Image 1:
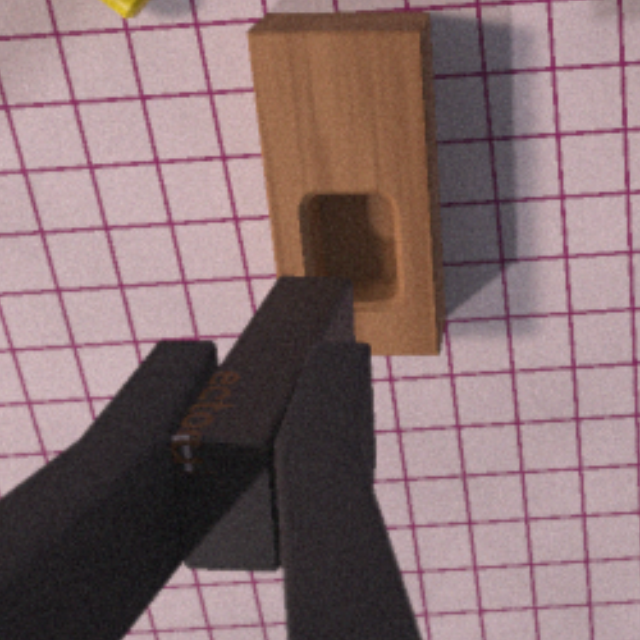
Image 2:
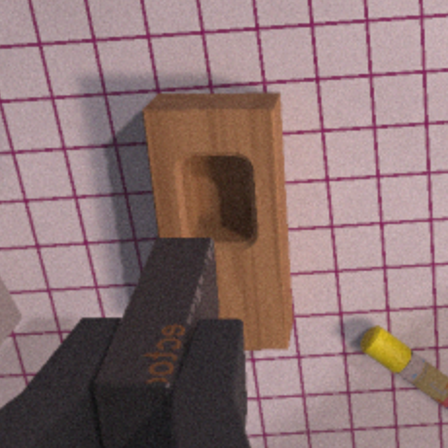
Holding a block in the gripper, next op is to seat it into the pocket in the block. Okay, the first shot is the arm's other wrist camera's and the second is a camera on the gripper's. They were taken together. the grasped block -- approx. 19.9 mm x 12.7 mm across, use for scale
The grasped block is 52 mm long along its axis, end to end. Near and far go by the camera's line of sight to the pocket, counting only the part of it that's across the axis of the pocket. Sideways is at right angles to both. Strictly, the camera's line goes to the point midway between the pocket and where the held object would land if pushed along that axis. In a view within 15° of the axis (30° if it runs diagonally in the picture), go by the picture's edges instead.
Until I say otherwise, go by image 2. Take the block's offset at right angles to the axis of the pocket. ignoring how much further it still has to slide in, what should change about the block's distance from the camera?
make it closer
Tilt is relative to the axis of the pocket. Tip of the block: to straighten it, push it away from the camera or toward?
Away
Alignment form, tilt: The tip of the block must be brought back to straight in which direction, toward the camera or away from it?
The tip must be brought back 2° away from the camera.
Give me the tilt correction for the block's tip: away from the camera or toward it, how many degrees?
Away from the camera, 2°
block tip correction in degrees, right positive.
3
